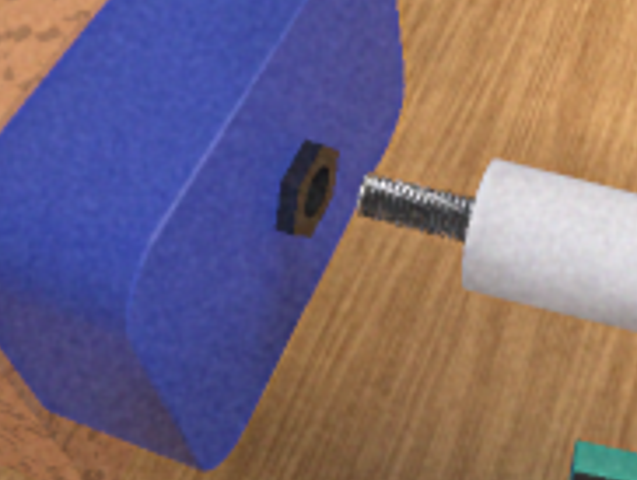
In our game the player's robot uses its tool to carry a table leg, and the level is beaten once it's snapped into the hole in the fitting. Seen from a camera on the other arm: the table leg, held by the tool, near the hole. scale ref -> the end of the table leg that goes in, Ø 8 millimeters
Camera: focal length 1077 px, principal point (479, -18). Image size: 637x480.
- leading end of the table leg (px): (364, 194)
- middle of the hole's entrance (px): (317, 191)
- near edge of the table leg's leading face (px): (358, 192)
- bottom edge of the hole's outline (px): (308, 218)
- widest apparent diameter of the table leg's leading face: 47 px
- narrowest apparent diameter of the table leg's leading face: 12 px
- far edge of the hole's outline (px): (325, 194)
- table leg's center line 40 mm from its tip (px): (599, 252)
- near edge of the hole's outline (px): (308, 189)
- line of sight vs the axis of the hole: 70°
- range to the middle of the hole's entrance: 19.3 cm
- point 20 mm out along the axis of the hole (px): (423, 224)
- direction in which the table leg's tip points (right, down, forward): [-0.96, -0.19, 0.21]
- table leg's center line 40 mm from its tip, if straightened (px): (596, 265)
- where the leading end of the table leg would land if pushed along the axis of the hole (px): (309, 177)
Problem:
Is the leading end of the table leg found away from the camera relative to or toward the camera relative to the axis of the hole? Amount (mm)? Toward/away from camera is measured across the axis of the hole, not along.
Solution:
toward, 5.9 mm
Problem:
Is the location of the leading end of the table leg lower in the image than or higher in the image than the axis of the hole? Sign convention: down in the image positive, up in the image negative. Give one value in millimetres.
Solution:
-1.9
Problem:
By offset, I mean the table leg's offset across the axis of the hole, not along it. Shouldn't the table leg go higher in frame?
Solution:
No
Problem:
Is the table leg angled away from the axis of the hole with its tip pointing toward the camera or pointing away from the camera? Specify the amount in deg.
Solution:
toward, 1°
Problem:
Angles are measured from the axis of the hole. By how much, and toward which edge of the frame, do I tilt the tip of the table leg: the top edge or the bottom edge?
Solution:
3° toward the top edge
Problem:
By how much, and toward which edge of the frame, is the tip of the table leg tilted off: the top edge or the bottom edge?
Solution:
3° toward the bottom edge
